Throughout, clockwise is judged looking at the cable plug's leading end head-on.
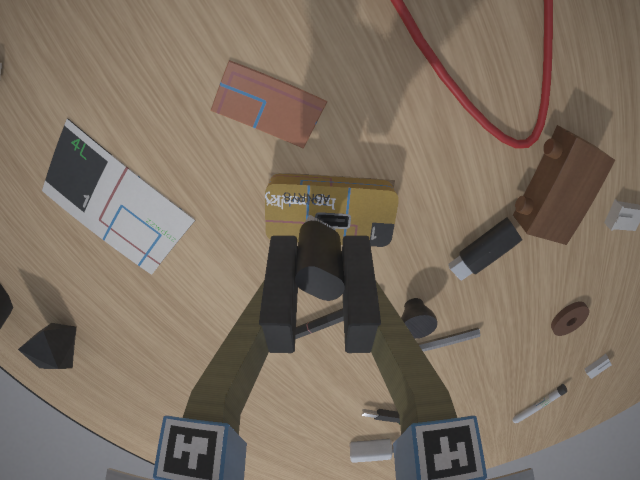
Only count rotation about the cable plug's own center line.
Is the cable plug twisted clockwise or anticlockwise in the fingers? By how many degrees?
31.4 degrees anticlockwise
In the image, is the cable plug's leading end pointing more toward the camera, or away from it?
Away
